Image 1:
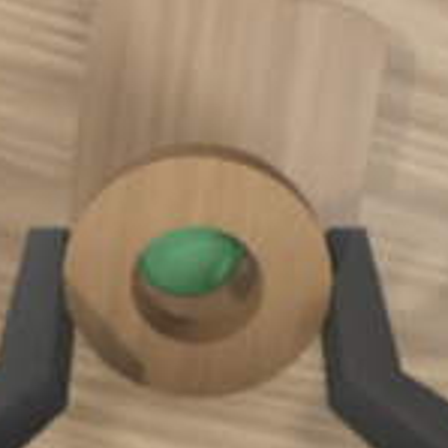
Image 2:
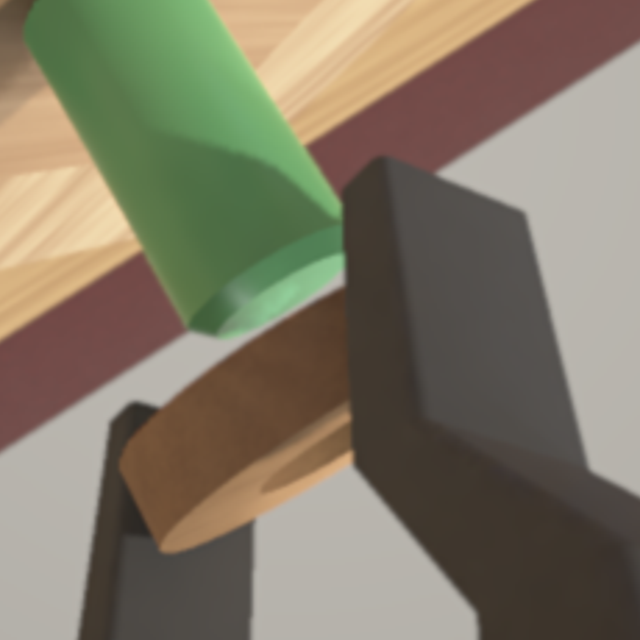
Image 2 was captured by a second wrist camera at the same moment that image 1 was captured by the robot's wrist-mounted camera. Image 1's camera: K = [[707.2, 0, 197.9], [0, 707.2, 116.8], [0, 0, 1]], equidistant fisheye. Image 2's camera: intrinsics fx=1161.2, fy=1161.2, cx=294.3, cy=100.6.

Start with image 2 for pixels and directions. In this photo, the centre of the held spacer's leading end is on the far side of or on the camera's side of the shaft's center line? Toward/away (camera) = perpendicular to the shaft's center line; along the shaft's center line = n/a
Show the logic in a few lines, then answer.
Image 2: leading end at [305, 360], shaft at [283, 297]
Image 1: leading end at [198, 264], shaft at [187, 251]
Let g be the gap along the axis, d the offset away from image 2's camera, and s the offset to the right in image 2
s ≈ -1.3 mm
In image 2 it looks 6.0 mm out along the axis: 0.98 g + 0.19 d = 6.0
In image 1 it looks 2.0 mm out along the axis: 0.35 g - 0.67 d - 0.66 s = 2.0
Solving: g = 5.9 mm, d = 1.4 mm
So: Far side
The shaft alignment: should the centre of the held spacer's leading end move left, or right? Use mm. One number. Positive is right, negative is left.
1.3
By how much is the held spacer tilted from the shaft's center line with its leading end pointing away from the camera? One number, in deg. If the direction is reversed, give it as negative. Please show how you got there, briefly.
If it were straight, the held spacer would be seen about 82° from end-on
It's seen about 79° from end-on
Its back end leans 82 - 79 = 3° towards the camera, so its leading end points away from the camera
So: 3
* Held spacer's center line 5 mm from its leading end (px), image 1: [197, 278]
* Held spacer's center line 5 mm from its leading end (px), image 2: [333, 406]
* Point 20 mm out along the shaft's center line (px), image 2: [399, 488]
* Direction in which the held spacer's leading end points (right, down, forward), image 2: [-0.50, -0.78, 0.37]
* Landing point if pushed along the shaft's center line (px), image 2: [273, 306]
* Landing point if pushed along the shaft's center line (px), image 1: [198, 251]
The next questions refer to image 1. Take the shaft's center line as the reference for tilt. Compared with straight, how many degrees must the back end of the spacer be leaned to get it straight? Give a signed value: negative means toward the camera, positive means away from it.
-3°
